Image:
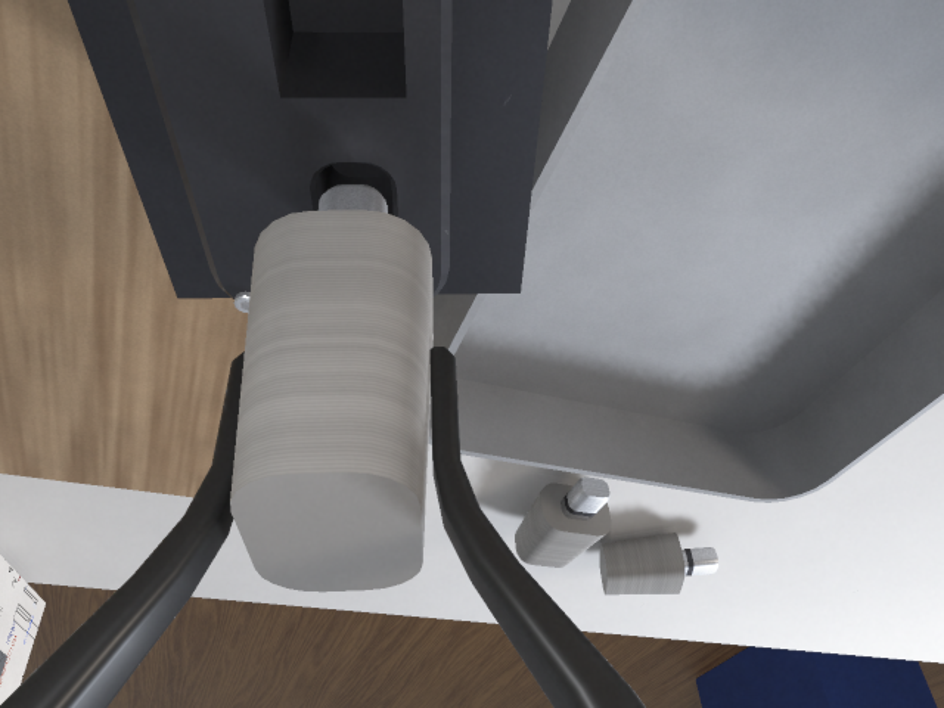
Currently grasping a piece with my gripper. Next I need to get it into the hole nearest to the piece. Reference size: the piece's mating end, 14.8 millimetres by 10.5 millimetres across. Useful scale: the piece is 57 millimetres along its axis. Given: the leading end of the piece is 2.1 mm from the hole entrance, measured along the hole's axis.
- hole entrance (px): (355, 208)
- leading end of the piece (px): (355, 217)
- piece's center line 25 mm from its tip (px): (347, 332)
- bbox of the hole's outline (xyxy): [315, 166, 393, 246]
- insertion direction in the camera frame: [-0.05, -0.76, 0.65]
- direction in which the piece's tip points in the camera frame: [-0.05, -0.76, 0.65]
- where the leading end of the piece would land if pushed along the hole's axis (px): (356, 208)
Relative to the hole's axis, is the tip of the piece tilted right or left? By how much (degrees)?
0°
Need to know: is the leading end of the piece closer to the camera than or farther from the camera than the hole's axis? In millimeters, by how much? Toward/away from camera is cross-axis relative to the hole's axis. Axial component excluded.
0.1 mm farther
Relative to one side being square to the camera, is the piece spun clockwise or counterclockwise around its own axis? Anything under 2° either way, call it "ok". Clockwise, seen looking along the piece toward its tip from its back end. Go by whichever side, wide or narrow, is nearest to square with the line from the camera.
counterclockwise
